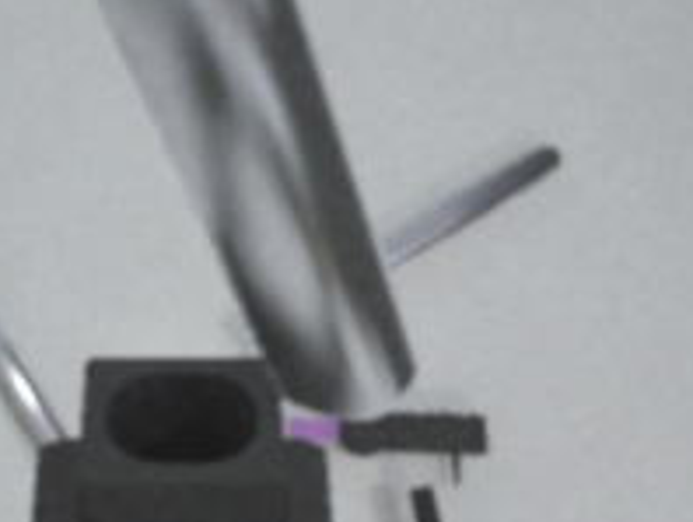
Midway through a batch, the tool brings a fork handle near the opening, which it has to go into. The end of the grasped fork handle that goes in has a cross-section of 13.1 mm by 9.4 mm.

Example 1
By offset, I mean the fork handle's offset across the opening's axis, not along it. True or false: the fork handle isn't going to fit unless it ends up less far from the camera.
True

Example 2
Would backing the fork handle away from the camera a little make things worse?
Yes

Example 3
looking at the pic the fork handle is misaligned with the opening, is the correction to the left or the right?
to the left

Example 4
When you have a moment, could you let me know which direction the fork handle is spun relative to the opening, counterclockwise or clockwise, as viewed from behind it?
Clockwise

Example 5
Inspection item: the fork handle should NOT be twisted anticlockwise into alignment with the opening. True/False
False

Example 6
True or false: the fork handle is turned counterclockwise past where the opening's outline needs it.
False

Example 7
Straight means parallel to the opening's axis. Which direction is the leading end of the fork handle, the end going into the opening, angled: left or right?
right
